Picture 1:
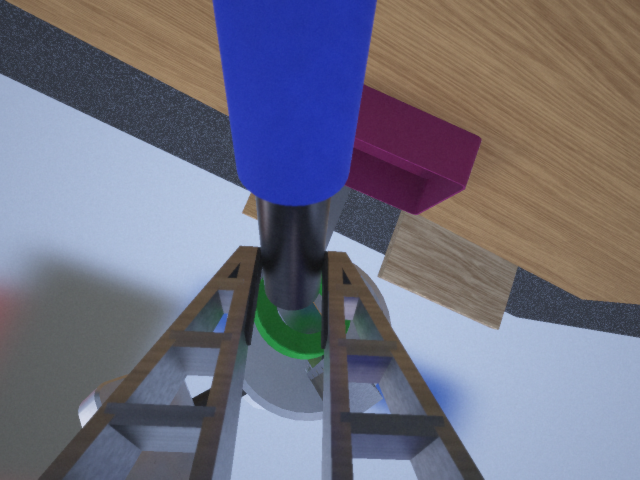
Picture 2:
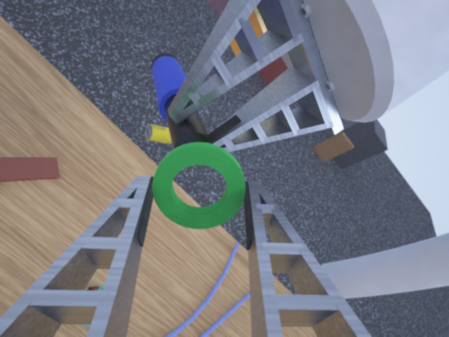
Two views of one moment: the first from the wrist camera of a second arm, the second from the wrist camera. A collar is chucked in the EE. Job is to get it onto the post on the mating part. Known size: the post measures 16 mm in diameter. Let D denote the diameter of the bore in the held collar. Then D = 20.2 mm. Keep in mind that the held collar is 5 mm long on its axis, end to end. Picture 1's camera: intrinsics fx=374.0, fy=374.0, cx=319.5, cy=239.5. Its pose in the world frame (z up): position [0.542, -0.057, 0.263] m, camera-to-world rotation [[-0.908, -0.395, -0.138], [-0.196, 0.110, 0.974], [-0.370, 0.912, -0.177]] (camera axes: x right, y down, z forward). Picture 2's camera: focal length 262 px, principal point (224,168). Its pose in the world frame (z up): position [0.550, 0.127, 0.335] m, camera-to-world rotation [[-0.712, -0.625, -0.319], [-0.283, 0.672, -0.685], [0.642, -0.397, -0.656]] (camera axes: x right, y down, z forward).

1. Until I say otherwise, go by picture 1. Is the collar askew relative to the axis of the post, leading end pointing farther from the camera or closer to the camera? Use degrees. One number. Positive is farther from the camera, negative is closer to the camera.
-5
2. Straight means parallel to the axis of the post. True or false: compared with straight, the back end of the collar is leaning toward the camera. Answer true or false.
false
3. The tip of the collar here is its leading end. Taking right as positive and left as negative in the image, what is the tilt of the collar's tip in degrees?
18°
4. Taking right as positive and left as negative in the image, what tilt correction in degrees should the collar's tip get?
-18°
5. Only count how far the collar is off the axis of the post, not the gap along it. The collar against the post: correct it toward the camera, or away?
toward the camera
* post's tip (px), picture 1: (292,285)
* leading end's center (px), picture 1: (305,303)
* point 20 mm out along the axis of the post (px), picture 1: (292,317)
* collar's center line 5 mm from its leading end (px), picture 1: (300,309)
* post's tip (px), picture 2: (193,149)
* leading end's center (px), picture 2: (200,184)
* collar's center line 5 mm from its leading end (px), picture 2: (199,190)
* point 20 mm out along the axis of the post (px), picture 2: (203,178)
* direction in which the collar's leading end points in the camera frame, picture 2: [-0.04, -0.40, 0.92]
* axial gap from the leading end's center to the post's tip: 16.4 mm
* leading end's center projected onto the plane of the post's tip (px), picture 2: (192,160)
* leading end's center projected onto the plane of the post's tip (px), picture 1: (307,276)
